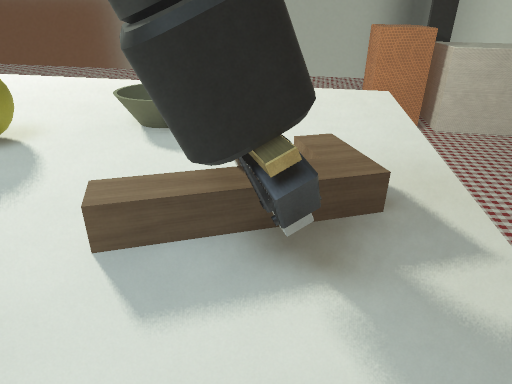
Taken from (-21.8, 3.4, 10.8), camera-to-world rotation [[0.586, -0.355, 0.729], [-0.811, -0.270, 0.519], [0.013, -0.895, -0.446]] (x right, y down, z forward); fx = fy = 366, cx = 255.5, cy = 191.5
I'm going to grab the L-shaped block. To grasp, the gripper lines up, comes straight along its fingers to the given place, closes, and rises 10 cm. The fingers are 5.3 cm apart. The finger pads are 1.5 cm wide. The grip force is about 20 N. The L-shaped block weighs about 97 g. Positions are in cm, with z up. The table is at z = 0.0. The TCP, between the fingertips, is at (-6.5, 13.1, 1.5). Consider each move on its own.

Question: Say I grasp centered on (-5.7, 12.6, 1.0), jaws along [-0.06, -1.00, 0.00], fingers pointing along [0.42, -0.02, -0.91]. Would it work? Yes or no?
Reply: No

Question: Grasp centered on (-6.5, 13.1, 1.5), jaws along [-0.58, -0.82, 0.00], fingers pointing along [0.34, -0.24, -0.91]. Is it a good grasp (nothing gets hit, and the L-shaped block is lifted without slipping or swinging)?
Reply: Yes.

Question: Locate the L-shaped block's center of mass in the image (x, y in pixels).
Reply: (265, 188)

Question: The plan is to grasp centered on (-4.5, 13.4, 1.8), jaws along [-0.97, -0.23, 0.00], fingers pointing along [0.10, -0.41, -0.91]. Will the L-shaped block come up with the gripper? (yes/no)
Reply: no

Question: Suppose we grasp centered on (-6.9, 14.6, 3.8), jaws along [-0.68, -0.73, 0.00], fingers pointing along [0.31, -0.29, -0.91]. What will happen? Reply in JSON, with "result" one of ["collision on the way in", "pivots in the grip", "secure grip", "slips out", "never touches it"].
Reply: {"result": "never touches it"}

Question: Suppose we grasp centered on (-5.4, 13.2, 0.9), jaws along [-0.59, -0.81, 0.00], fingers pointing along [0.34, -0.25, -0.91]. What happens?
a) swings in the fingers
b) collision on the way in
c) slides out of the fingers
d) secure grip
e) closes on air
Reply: d
